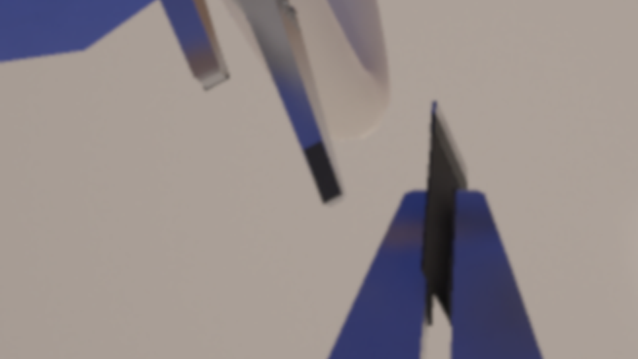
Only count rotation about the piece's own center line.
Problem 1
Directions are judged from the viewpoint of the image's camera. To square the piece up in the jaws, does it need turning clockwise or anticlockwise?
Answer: Clockwise
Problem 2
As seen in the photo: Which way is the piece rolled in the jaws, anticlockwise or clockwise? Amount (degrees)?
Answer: Anticlockwise, 18°
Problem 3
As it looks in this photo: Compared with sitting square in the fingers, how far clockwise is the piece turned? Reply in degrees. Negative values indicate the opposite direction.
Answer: -18
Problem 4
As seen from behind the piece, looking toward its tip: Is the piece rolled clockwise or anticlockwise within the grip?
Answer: Anticlockwise
